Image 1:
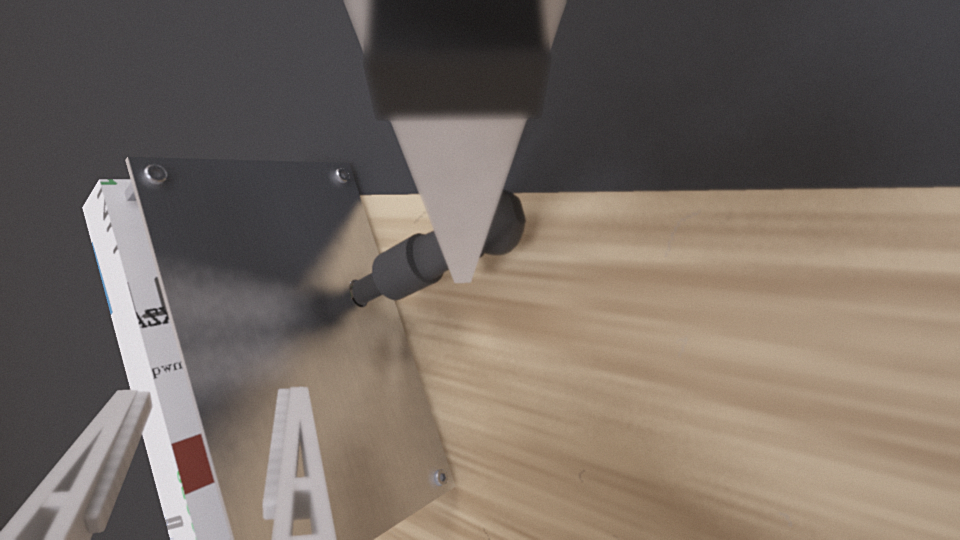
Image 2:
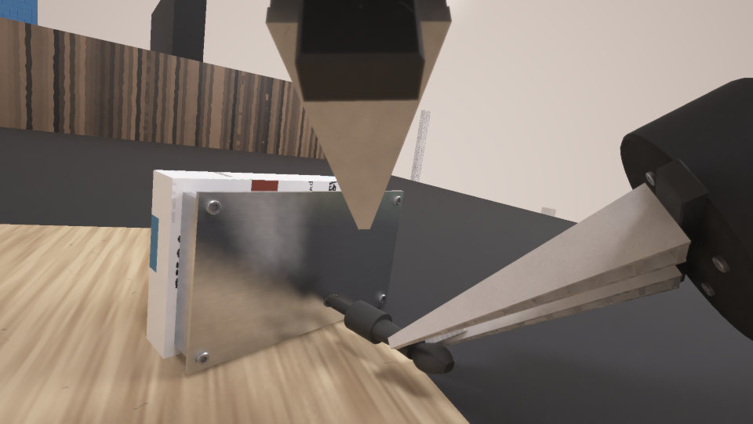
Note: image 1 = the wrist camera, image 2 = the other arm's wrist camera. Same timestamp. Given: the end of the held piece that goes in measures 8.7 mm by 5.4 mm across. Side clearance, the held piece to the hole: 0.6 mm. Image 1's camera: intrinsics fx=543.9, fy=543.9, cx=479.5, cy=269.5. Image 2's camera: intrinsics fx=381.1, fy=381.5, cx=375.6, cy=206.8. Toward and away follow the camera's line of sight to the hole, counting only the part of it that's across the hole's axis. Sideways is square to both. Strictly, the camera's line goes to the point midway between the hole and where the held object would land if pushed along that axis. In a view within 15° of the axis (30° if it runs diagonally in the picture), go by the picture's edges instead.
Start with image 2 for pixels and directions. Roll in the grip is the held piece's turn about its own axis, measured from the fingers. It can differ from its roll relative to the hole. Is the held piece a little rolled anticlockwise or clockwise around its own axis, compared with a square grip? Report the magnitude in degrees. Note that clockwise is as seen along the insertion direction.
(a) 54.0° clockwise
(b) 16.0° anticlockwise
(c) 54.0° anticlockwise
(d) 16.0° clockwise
b

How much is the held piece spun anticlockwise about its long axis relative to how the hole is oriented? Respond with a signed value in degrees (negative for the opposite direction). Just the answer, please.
-8.4

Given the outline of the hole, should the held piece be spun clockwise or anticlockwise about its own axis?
anticlockwise

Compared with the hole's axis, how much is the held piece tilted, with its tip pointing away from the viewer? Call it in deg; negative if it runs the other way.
0.3

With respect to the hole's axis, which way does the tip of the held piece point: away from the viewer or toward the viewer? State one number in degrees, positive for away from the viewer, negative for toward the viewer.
0.3
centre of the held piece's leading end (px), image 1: (358, 293)
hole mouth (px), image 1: (358, 293)
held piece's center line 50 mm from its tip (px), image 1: (456, 242)
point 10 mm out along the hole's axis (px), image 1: (375, 284)
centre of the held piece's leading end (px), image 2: (331, 300)
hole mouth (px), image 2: (330, 300)
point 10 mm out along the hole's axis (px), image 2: (343, 307)
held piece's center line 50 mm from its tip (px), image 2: (404, 341)
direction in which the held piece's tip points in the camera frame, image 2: [-0.74, -0.22, 0.64]
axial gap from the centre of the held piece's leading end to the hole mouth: 0.2 mm
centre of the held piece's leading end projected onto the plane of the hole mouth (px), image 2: (330, 300)
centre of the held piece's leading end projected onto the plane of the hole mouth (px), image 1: (358, 293)
